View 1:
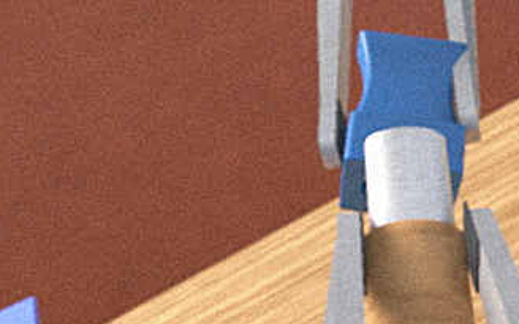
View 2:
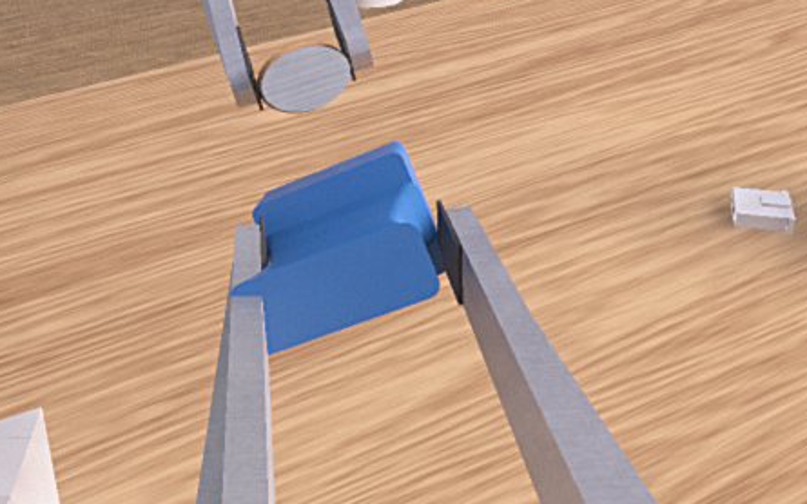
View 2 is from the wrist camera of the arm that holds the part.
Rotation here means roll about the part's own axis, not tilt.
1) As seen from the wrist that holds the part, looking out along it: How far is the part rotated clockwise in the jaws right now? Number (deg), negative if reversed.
-18
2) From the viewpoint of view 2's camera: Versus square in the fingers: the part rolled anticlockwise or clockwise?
Anticlockwise
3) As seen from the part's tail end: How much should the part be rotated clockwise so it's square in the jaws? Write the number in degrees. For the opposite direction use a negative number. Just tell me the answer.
18
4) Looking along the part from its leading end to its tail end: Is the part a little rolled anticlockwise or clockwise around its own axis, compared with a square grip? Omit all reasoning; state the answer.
Clockwise
